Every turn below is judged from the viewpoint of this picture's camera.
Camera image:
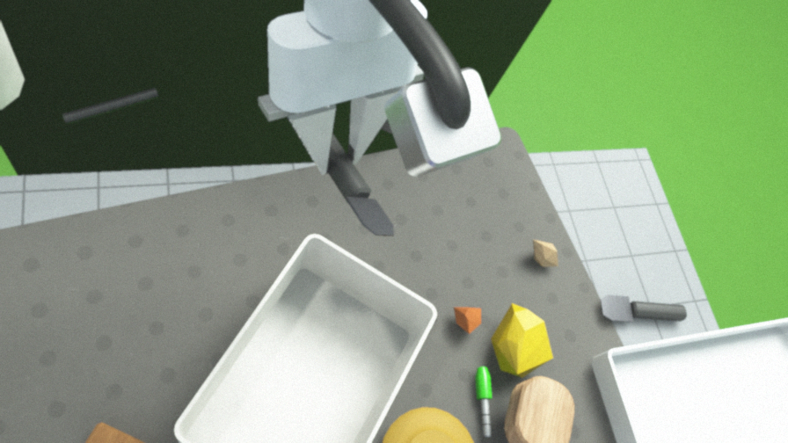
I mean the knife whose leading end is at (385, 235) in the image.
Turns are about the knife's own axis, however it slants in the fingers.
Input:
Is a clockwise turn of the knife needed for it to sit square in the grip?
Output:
No
